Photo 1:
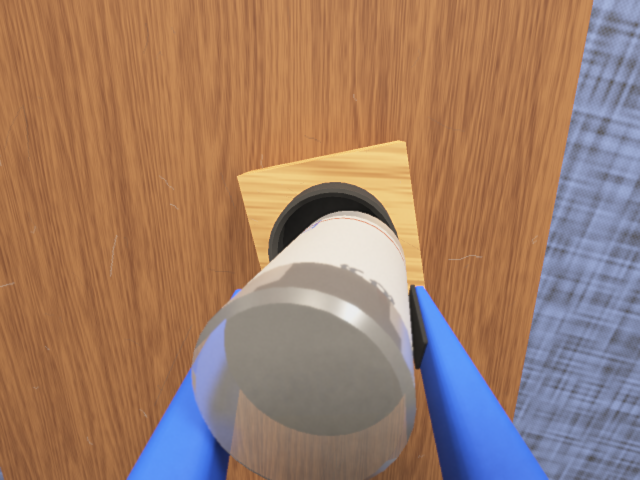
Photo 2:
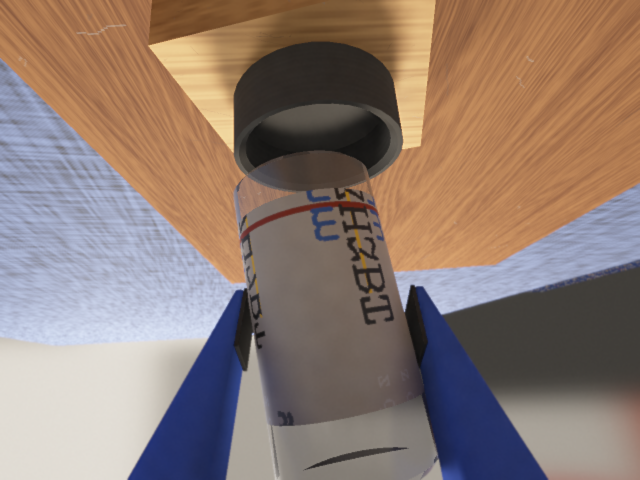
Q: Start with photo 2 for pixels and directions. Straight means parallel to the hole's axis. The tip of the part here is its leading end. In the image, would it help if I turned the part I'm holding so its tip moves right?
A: Yes

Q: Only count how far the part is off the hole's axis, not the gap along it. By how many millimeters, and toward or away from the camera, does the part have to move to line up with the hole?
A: 0.7 mm away from the camera.

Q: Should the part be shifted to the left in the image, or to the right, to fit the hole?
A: It should be shifted to the right.

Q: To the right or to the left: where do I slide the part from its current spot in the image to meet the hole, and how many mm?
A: To the right, 6.5 mm

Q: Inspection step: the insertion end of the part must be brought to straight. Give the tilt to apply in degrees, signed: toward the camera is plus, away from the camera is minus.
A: -2°
